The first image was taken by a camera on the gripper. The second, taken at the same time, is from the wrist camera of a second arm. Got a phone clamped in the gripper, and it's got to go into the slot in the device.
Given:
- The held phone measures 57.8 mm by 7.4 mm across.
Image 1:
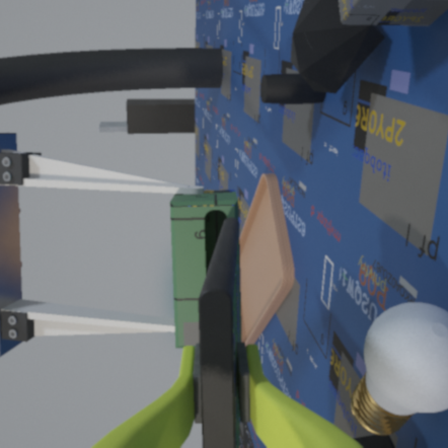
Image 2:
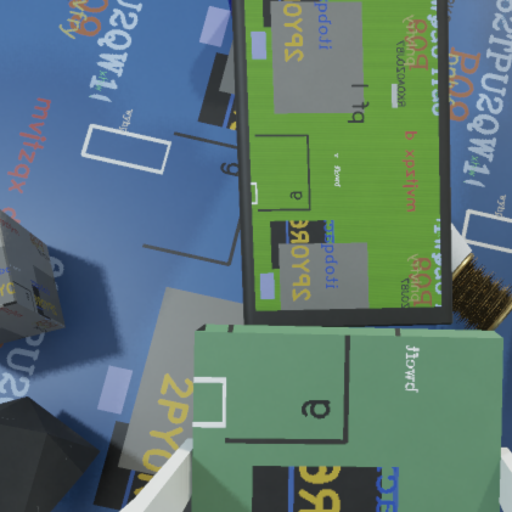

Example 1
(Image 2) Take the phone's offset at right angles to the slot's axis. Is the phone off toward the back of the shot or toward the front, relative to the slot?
Toward the back
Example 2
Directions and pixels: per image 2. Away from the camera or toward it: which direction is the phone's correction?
Toward the camera.
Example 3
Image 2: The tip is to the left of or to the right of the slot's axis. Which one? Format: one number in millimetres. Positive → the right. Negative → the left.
+1.6
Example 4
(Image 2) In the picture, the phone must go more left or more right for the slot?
More left
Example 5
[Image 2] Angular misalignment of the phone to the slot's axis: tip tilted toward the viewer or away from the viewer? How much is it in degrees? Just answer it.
away, 3.4°
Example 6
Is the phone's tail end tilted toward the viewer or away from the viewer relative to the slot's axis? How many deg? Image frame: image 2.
toward, 3.4°
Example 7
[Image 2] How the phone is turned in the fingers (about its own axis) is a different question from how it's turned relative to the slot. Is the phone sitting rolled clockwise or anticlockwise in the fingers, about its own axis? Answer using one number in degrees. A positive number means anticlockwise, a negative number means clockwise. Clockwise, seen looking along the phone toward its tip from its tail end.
-0.1
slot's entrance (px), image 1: (217, 274)
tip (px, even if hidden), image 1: (232, 278)
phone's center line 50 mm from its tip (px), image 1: (229, 309)
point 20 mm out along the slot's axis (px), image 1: (217, 286)
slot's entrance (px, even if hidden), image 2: (343, 331)
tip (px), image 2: (349, 327)
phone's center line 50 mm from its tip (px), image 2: (344, 143)
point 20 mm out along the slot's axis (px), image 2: (344, 256)
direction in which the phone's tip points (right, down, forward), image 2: [0.02, 1.00, 0.07]
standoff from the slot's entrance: 1.6 mm
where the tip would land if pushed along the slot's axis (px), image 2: (349, 333)
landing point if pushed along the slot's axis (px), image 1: (232, 277)
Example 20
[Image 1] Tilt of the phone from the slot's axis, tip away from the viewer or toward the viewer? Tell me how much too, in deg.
away, 2.9°
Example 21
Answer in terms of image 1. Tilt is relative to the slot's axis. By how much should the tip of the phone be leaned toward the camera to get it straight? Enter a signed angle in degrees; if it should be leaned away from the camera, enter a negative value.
2.9°
